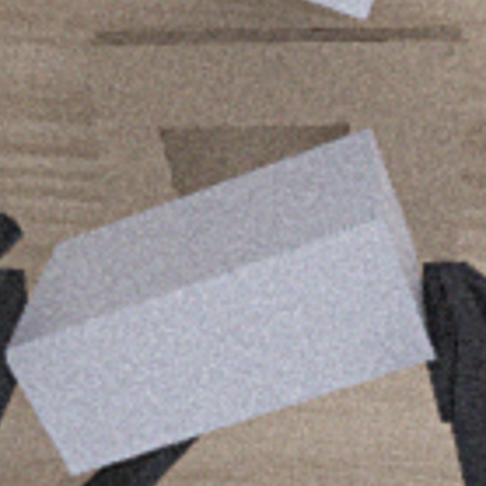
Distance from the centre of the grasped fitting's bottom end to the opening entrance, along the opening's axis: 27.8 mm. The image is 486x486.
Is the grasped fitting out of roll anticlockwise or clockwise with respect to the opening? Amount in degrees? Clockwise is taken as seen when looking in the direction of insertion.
anticlockwise, 20.8°
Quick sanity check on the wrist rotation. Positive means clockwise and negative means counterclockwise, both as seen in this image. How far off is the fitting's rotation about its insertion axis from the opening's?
-20.8°
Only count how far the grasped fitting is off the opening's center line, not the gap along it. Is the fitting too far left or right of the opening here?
left
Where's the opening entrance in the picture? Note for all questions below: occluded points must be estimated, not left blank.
(255, 172)
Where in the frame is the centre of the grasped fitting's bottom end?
(239, 223)
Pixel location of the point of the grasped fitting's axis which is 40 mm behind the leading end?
(222, 326)
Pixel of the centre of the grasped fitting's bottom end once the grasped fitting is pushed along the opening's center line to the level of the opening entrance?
(243, 171)
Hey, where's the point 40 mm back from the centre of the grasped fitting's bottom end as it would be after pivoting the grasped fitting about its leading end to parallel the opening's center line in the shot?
(231, 326)
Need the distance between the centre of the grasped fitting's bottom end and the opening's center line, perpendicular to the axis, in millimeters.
2.4 mm
